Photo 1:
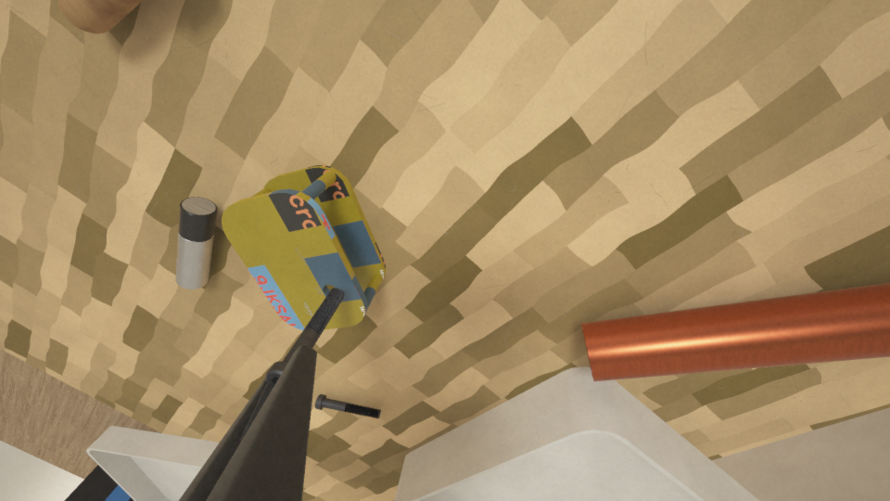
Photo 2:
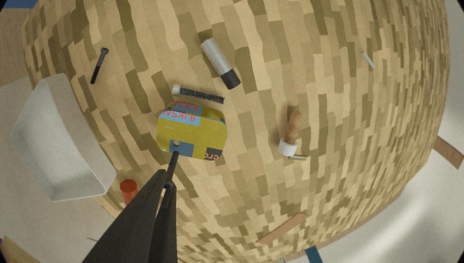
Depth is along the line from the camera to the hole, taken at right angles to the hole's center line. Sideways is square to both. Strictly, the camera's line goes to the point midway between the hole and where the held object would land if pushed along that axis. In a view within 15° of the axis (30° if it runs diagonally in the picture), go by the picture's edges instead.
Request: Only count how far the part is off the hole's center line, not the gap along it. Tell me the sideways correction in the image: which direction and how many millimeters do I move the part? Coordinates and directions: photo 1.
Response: Left, 3 mm

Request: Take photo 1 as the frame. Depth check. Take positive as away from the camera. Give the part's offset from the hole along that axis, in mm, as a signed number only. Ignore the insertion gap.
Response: -6

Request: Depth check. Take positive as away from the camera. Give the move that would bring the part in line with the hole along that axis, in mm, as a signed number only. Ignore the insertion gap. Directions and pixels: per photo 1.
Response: +6
